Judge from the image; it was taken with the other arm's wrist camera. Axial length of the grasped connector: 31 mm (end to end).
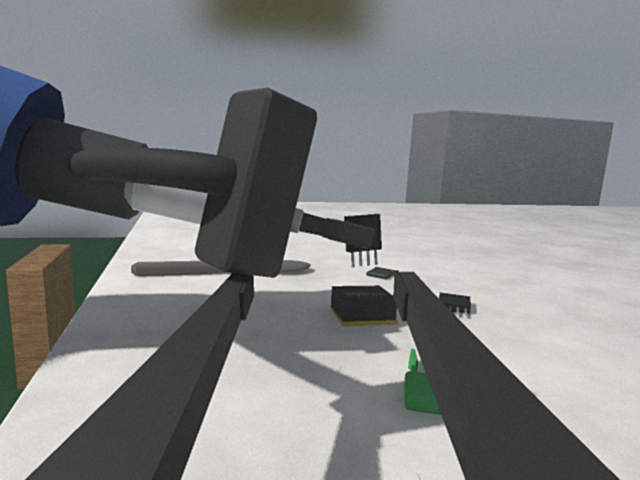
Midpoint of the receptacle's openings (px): [367, 295]
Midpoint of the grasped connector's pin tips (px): [364, 265]
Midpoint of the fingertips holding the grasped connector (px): [366, 237]
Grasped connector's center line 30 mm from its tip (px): [362, 216]
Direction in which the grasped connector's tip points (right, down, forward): [0.06, 0.99, 0.09]
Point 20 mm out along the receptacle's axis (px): [369, 264]
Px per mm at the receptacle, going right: 1.6

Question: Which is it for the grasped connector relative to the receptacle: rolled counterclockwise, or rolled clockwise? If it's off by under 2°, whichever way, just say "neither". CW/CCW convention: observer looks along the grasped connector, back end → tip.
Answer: Counterclockwise

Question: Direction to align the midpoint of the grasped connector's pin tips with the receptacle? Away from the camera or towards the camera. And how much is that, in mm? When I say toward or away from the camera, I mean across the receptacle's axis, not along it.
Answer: Hard to tell from this view: probably between 3.0 mm away and 13.0 mm away. A closer look or another angle would help.

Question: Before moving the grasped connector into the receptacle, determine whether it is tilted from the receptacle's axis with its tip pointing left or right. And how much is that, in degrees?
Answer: Right, 6°

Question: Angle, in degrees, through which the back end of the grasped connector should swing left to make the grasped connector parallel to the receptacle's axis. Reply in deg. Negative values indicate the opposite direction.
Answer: -6
